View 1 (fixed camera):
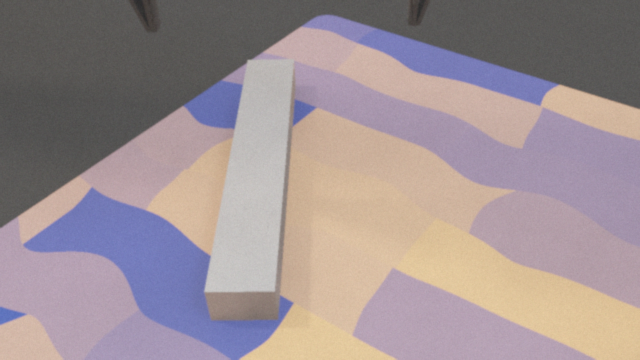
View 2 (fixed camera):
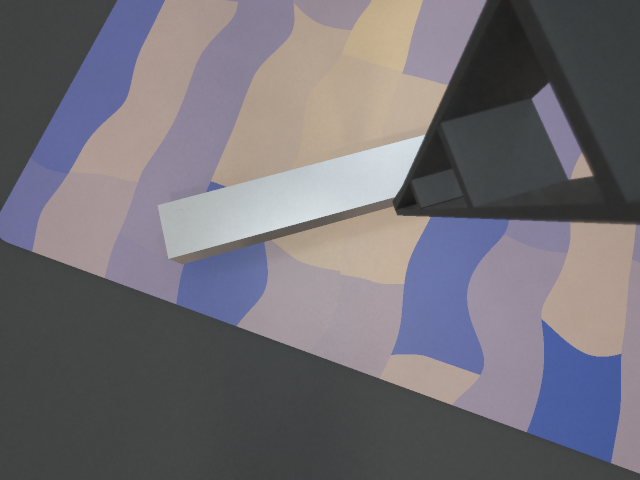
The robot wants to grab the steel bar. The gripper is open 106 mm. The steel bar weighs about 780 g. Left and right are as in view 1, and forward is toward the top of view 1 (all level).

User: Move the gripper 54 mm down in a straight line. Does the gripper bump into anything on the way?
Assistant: No.
